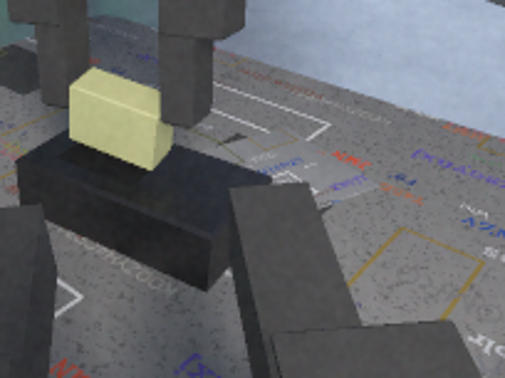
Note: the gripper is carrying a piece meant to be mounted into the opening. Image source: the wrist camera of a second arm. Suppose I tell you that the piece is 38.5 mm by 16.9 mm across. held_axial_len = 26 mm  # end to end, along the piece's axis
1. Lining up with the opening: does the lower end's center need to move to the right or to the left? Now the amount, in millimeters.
left, 6.7 mm
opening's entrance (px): [103, 162]
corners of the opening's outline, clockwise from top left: [54, 157], [80, 141], [154, 168], [130, 186]
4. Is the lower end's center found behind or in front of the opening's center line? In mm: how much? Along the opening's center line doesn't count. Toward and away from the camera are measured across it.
in front, 3.1 mm
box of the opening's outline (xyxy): [54, 141, 154, 186]
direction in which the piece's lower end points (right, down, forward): [-0.06, 0.74, 0.67]
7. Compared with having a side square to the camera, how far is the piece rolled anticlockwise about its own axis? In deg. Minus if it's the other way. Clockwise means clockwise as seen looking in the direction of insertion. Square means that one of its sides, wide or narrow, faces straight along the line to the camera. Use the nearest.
-28
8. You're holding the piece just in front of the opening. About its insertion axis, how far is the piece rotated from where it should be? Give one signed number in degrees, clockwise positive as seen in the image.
-6°
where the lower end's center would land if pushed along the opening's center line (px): [119, 166]
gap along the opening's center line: 10.5 mm
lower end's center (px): [119, 144]
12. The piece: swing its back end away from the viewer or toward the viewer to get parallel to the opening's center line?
away
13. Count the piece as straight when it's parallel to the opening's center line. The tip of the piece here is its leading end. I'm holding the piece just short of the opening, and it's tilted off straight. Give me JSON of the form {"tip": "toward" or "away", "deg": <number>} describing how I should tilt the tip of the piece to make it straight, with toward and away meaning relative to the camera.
{"tip": "toward", "deg": 9}
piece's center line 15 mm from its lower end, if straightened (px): [120, 111]
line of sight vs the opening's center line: 59°
